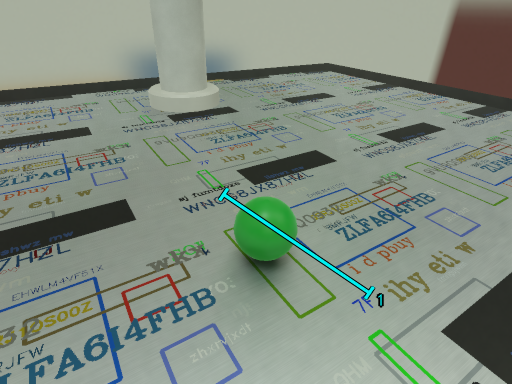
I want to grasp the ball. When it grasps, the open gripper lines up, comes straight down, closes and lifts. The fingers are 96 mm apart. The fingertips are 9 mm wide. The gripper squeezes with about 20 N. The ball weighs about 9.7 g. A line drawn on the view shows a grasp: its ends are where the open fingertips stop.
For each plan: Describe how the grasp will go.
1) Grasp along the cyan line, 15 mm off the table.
It's held firmly, and lifts cleanly.
